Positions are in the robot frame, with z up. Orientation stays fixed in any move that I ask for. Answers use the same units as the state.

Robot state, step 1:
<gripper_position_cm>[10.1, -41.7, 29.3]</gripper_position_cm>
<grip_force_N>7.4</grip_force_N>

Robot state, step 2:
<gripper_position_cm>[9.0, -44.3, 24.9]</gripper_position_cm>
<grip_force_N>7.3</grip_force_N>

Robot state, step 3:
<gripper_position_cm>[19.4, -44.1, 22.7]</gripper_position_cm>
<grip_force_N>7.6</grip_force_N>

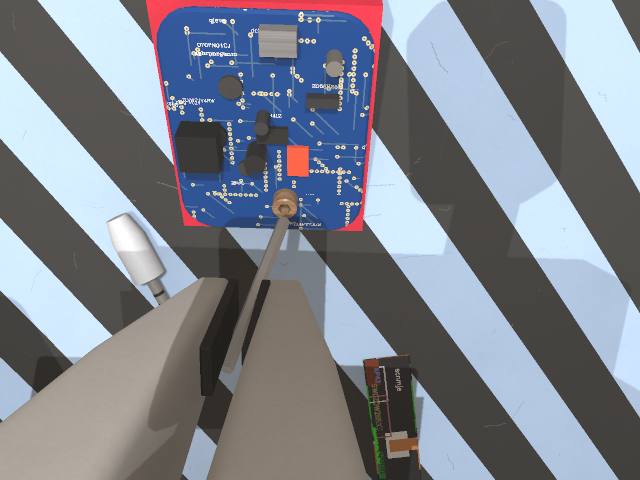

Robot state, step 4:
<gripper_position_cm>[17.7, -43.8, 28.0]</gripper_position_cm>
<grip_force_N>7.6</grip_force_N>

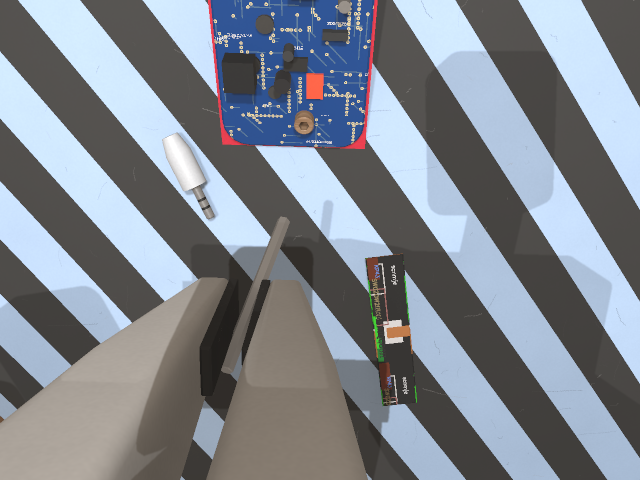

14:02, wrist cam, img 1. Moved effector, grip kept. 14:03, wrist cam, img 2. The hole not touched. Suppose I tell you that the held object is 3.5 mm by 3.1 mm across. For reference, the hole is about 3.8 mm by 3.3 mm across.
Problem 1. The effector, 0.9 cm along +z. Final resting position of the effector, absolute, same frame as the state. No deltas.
[17.7, -43.8, 28.9]
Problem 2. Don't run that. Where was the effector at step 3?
[19.4, -44.1, 22.7]
